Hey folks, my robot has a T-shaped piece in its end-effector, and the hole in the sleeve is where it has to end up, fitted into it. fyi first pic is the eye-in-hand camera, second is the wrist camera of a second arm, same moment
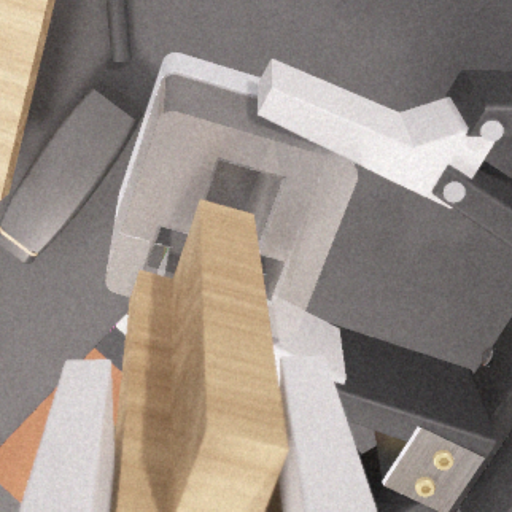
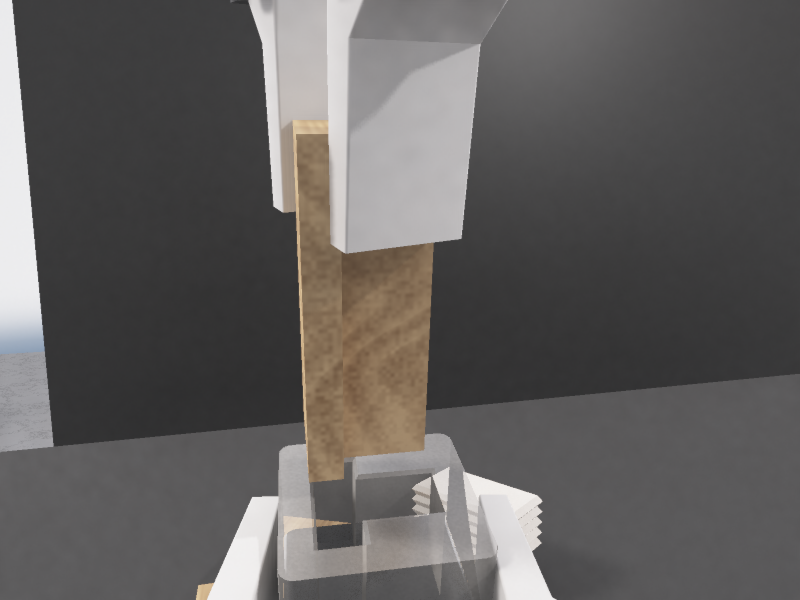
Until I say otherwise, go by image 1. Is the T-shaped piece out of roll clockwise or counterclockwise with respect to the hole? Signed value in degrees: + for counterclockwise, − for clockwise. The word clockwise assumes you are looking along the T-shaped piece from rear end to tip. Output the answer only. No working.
1

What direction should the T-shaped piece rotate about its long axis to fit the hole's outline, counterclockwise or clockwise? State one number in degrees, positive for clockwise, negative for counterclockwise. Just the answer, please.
1

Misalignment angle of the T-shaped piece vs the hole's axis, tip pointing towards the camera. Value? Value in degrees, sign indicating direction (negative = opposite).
0

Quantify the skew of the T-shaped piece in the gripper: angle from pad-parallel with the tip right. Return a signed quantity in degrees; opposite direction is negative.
0

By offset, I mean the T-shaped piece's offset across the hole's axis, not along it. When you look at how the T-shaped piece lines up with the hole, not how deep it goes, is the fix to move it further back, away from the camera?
No

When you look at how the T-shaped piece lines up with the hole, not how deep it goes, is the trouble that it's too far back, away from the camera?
Yes
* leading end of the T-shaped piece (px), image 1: (207, 261)
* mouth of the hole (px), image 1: (229, 229)
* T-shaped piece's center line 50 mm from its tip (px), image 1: (214, 430)
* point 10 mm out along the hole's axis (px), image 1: (232, 252)
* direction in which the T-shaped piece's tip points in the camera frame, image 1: [-0.03, -0.27, 0.96]
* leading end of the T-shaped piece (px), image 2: (363, 440)
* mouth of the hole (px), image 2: (377, 494)
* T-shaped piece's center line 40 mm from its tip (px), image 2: (363, 268)
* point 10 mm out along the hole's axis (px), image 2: (377, 456)
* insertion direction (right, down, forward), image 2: [-0.02, 0.93, 0.36]
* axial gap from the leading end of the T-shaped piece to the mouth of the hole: 11 mm
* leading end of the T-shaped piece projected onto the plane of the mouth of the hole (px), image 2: (363, 483)
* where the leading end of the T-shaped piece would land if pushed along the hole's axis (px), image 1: (206, 234)

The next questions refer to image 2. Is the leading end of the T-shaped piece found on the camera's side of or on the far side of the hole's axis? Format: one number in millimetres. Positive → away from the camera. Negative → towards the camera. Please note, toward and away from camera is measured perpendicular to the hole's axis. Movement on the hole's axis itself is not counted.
4

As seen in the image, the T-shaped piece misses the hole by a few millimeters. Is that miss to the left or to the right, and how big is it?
To the left, 3 mm

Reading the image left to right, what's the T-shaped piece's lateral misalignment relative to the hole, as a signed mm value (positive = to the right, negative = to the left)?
-3 mm
